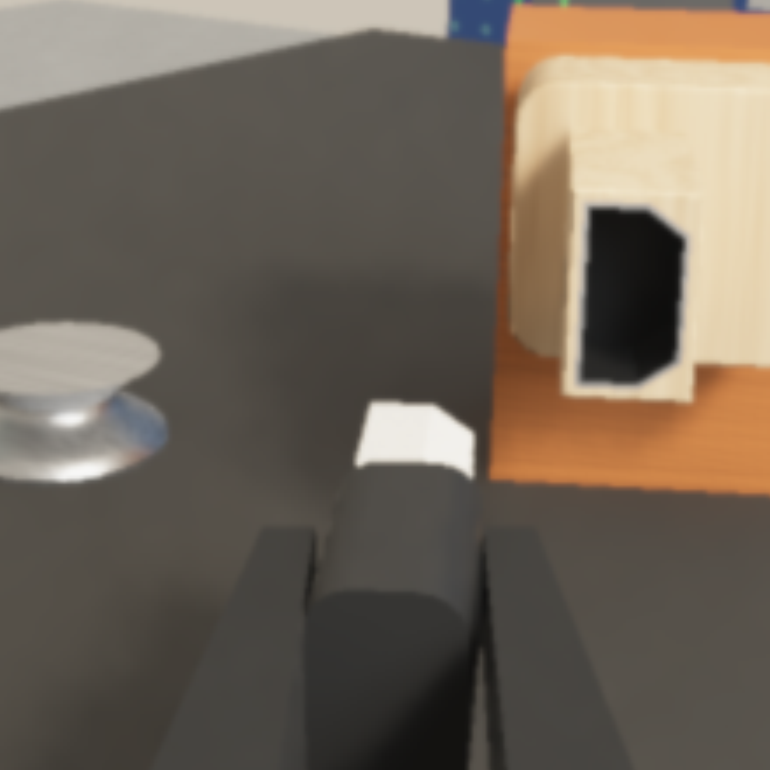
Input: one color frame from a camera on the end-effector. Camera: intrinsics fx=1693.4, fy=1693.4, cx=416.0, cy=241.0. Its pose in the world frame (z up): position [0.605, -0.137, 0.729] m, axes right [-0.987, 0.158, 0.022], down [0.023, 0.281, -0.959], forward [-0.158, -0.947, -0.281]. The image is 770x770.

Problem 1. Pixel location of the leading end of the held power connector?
(422, 492)
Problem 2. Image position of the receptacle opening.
(632, 297)
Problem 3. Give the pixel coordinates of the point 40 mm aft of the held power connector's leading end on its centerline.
(387, 694)
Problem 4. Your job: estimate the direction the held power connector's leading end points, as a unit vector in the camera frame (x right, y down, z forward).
[0.09, -0.35, 0.93]
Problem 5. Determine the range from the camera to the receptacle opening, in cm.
22.0 cm
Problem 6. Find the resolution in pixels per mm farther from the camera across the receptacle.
7.4
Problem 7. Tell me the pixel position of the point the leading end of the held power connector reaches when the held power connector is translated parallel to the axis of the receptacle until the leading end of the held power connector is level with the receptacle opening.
(437, 415)
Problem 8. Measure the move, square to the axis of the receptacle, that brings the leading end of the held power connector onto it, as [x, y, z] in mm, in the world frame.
[-24.0, 5.9, 17.6]
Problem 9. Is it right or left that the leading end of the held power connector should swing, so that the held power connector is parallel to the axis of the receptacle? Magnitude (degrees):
0°
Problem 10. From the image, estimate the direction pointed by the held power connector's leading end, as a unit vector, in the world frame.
[-0.24, -0.97, 0.07]
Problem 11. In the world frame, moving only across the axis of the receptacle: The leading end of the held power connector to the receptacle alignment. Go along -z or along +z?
+z
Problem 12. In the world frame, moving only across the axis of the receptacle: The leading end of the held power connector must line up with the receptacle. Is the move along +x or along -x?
-x
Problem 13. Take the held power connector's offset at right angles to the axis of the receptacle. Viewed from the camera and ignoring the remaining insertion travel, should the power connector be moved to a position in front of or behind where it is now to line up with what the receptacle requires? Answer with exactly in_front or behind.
in_front
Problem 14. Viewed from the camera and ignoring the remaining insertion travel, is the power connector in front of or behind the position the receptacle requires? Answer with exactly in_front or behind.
behind
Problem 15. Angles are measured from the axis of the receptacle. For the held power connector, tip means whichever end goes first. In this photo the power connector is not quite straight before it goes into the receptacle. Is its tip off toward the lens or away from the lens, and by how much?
Toward the lens, 4°
